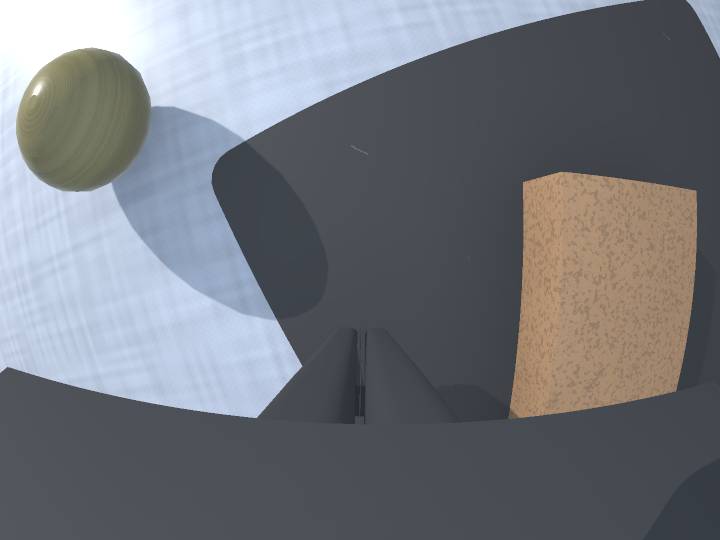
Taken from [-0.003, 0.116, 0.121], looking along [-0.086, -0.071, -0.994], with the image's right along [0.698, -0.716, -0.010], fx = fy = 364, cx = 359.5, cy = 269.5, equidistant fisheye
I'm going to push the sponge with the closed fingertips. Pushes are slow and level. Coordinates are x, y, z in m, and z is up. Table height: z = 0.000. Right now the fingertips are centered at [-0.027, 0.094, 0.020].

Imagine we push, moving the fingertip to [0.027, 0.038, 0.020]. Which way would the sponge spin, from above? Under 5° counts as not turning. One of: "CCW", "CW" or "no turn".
no turn
